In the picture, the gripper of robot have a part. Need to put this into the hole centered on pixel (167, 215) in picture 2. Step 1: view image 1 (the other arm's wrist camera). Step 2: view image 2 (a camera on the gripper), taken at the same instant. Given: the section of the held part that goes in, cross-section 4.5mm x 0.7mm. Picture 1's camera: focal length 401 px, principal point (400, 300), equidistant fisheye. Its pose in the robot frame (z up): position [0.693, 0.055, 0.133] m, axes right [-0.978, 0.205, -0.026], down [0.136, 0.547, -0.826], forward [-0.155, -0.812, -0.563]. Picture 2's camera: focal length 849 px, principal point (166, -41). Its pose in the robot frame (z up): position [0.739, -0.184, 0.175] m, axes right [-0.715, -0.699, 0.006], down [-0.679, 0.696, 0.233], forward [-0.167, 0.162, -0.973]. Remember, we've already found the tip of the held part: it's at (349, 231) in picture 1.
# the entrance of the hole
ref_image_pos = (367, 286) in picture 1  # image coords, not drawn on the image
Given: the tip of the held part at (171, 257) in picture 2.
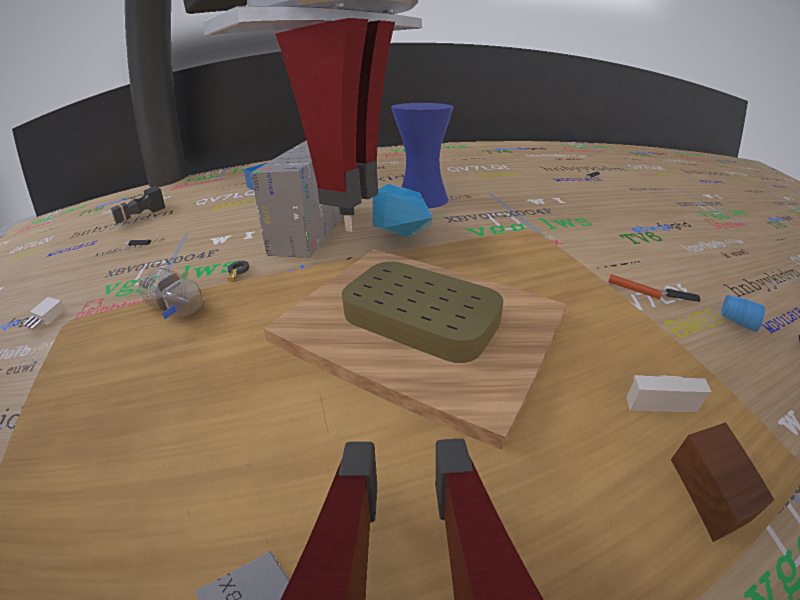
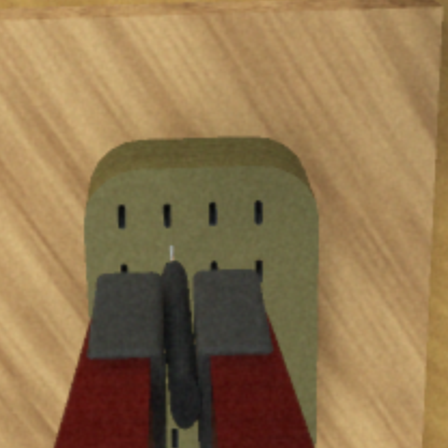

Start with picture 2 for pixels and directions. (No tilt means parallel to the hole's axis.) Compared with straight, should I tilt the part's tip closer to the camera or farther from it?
Closer to the camera.
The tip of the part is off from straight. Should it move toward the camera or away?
toward
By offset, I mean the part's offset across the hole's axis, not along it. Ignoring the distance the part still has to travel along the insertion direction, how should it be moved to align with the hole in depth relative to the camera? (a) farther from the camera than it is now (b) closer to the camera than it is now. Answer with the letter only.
a
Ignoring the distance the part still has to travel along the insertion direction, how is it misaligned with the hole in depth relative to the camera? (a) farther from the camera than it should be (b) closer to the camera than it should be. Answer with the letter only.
b
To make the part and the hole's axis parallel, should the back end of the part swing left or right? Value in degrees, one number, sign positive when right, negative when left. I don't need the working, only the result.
-2
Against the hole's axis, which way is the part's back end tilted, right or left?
right
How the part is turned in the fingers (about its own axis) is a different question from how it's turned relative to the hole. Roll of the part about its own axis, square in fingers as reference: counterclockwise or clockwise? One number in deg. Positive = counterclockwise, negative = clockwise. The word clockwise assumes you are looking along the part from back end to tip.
0
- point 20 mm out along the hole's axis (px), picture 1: (364, 252)
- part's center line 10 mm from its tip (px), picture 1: (347, 212)
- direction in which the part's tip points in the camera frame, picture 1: [0.08, 0.86, 0.50]
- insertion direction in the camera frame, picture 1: [0.03, 0.83, 0.56]
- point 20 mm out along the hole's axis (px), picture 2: (168, 275)
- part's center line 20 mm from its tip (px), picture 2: (178, 328)
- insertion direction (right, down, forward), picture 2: [-0.01, -0.23, 0.97]
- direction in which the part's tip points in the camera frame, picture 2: [-0.04, -0.15, 0.99]
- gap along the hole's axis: 0.0292 m
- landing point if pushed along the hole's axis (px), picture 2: (170, 172)
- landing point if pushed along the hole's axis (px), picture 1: (354, 281)
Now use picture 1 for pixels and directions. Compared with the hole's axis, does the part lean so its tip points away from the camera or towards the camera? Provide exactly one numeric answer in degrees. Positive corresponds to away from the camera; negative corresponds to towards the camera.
-5
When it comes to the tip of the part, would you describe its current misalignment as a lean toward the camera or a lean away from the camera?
Toward
